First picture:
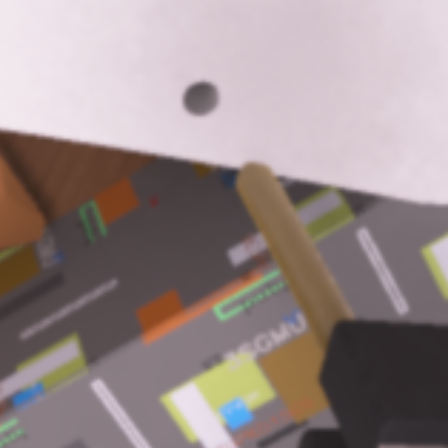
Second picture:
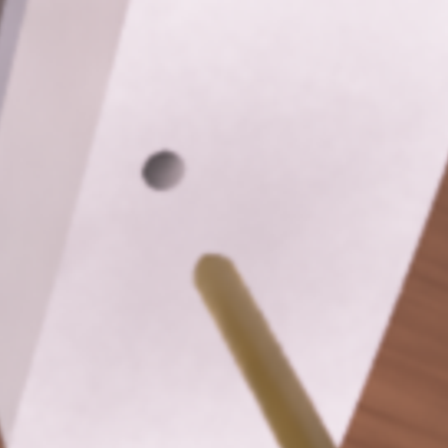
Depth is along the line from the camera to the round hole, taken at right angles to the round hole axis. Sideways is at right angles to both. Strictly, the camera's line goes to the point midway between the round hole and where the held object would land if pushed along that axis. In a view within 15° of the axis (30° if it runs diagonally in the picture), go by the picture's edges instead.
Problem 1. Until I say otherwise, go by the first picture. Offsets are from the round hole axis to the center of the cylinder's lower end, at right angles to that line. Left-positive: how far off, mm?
-1 mm
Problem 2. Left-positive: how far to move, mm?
1 mm
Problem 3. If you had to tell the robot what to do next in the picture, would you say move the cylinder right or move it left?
I'd say move it left.
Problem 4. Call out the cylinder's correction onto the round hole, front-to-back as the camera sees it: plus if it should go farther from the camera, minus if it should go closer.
-1 mm
